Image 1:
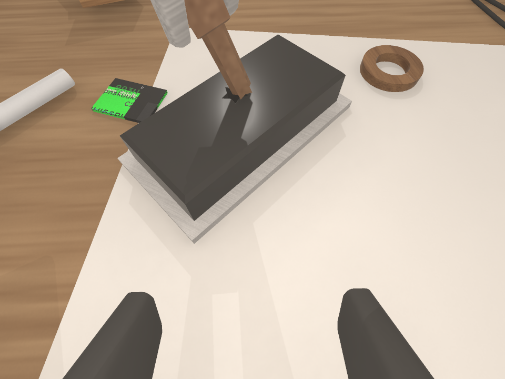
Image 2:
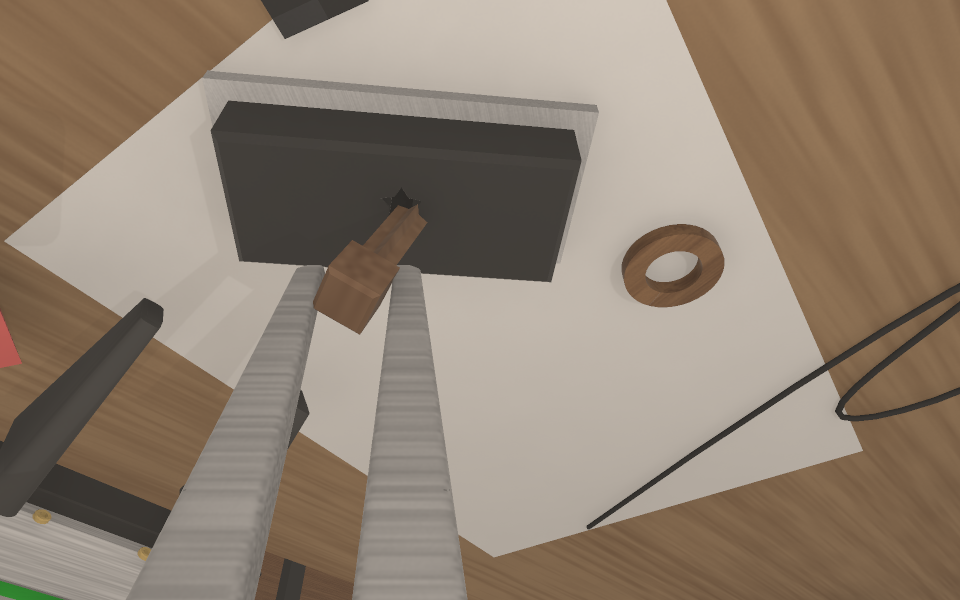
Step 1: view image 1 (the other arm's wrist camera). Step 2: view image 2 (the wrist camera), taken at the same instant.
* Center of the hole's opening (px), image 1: (234, 93)
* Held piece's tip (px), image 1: (243, 90)
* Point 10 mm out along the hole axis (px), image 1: (232, 74)
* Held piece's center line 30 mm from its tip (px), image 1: (210, 25)
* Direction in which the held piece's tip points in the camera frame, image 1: [0.33, 0.41, 0.85]
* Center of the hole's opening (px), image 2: (401, 205)
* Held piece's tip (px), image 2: (410, 218)
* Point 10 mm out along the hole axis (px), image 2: (398, 228)
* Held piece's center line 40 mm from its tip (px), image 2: (352, 291)
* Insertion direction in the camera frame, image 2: [-0.01, -0.69, 0.72]
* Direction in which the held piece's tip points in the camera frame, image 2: [0.23, -0.50, 0.83]
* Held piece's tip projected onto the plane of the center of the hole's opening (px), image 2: (411, 214)
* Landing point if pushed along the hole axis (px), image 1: (243, 93)
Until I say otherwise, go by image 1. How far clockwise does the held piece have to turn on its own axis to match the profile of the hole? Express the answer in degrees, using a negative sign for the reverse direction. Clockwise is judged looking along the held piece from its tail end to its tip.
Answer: -21
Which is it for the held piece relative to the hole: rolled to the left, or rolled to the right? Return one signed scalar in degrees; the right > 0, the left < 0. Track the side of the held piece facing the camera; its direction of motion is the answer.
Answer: -21
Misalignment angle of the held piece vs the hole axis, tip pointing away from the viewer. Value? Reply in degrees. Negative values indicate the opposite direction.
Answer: 1
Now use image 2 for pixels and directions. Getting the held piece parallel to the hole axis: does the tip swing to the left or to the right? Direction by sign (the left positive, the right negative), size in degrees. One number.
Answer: 16
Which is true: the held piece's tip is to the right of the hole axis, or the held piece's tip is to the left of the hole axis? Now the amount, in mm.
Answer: Right, 2.9 mm
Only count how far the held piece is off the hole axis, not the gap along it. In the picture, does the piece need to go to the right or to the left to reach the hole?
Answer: It needs to go to the left.
